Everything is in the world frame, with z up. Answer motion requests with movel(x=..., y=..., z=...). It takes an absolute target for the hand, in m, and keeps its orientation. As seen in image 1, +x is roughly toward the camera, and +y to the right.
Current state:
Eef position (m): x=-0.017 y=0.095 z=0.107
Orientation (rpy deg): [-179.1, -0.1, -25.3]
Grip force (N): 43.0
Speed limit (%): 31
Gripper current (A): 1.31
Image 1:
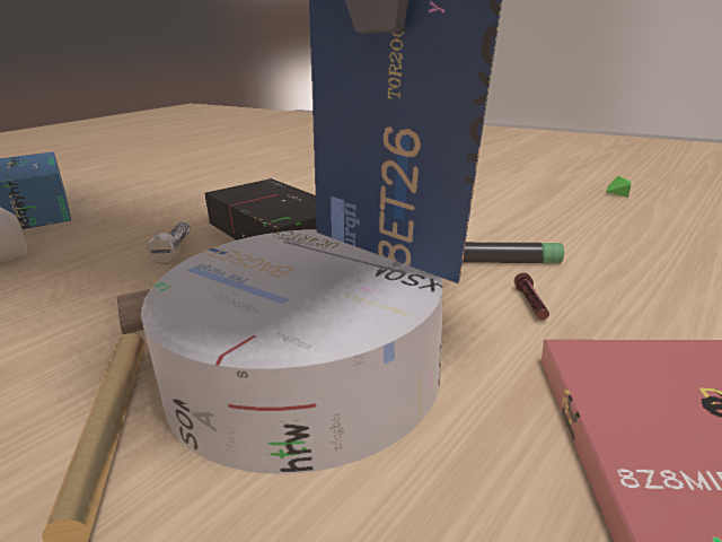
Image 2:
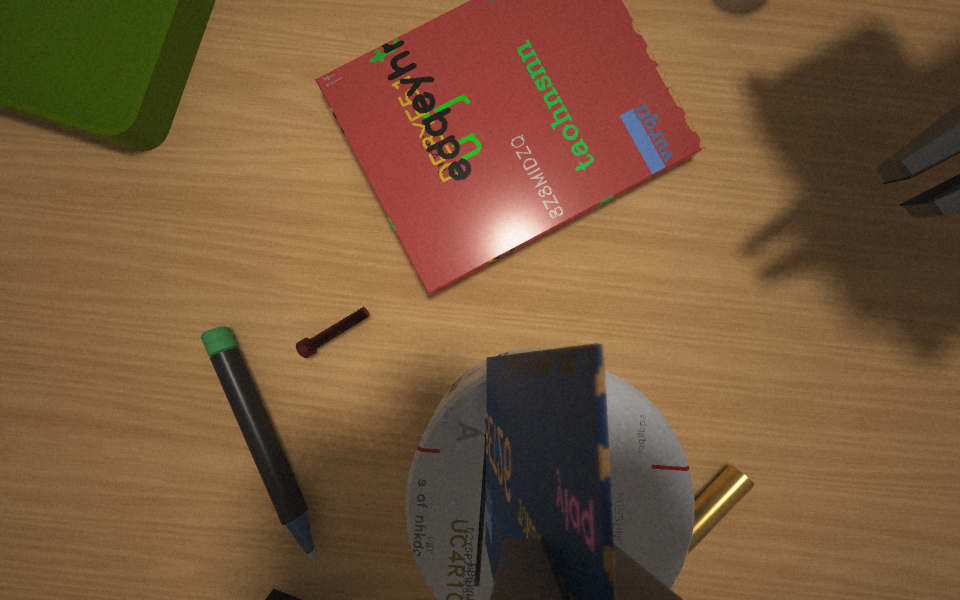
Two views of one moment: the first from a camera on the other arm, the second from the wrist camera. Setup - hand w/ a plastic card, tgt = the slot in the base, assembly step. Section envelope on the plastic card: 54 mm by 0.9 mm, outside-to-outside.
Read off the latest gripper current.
1.31 A

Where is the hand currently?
x=-0.017 y=0.095 z=0.107

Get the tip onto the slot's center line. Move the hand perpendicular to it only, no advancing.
movel(x=-0.026, y=0.079, z=0.107)
